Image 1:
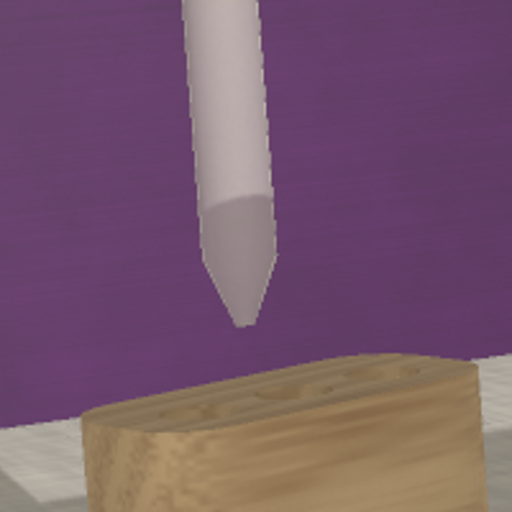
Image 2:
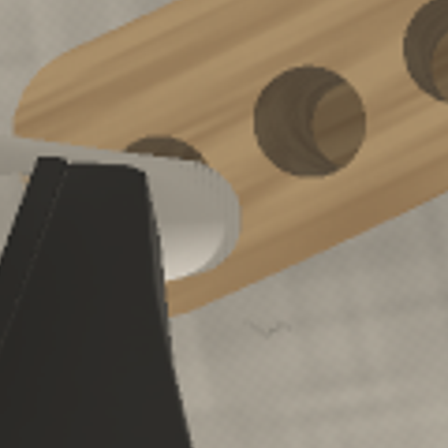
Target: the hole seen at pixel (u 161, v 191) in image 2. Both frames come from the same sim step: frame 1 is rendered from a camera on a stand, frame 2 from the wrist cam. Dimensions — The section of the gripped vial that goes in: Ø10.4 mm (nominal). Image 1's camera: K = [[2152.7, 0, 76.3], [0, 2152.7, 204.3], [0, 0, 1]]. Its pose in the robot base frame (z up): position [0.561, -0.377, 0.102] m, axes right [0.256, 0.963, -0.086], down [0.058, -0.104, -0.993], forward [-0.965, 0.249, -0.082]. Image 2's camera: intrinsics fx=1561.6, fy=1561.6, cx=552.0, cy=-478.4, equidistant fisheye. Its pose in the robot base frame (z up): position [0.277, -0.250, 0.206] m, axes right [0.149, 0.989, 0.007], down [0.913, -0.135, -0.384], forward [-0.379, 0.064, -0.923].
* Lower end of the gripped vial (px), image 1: (245, 324)
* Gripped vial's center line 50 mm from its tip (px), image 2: (46, 222)
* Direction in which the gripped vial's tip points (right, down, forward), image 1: [0.08, 1.00, 0.05]
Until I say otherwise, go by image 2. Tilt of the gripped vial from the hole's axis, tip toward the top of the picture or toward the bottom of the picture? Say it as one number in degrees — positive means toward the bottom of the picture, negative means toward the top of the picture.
2
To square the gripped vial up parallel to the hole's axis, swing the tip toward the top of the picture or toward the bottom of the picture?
Up
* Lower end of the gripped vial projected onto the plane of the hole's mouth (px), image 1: (251, 408)
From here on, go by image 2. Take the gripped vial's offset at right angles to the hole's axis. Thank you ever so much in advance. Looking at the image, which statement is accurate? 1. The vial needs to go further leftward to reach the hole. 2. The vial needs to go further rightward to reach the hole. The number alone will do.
1
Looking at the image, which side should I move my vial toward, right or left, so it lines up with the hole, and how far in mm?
Left, 7 mm
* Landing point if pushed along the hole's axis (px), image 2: (229, 211)
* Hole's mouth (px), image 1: (199, 412)
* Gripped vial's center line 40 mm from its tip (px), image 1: (222, 36)
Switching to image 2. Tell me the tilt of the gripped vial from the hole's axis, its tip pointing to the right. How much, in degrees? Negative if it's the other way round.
-1
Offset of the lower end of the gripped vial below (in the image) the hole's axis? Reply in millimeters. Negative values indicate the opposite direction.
2
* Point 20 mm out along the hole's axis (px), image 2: (108, 196)
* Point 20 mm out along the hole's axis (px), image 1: (187, 269)
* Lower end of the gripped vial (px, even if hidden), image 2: (204, 216)
